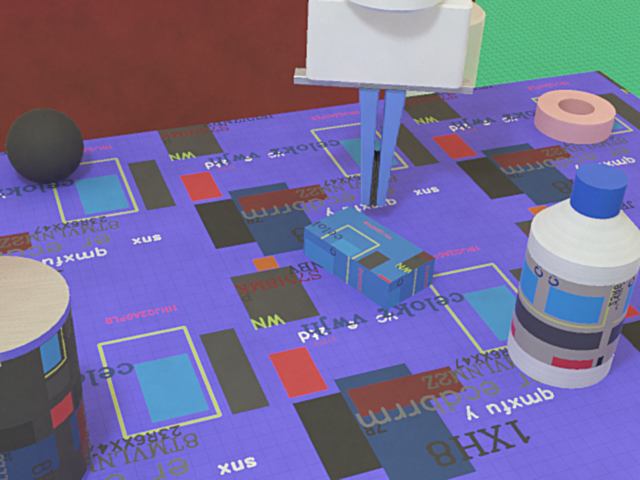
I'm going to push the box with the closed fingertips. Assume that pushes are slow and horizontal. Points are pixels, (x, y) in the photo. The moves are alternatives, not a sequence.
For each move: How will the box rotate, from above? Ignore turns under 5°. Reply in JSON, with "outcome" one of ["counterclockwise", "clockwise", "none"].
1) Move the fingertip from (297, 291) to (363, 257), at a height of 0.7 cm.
{"outcome": "clockwise"}
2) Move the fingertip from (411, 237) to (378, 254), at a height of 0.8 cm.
{"outcome": "none"}
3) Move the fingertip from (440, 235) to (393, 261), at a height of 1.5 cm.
{"outcome": "clockwise"}
